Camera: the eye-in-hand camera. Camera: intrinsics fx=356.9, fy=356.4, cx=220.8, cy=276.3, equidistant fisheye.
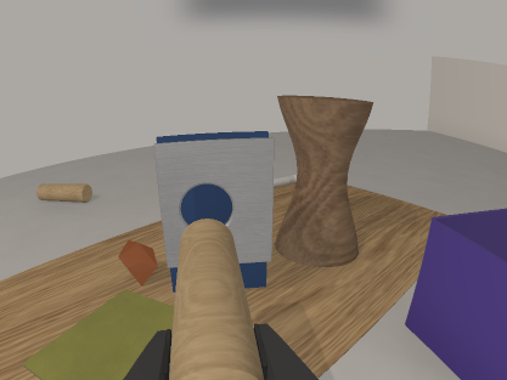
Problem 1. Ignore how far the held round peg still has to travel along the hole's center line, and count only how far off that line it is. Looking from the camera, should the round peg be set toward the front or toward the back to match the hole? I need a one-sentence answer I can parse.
It should be set toward the front.
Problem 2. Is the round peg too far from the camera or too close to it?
Too far from the camera, by 1.7 mm.
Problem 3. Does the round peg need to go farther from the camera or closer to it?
Closer to the camera, by 1.7 mm.
